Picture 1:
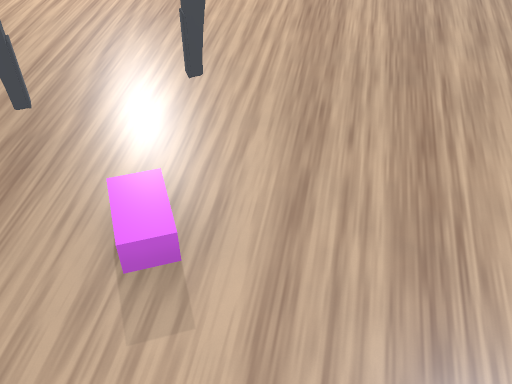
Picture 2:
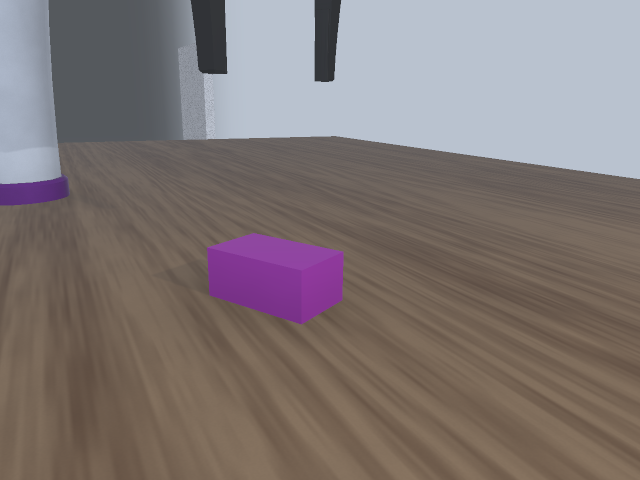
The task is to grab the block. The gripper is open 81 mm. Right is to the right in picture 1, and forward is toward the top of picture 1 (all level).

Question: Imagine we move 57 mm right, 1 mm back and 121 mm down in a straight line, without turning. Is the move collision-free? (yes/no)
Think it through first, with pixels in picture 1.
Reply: Path of the gripper's tip: [112, 88] to [227, 241]
Height above the table: 112 mm to -9 mm
After 94 mm, a finger hits the block at [135, 225].
Answer: no
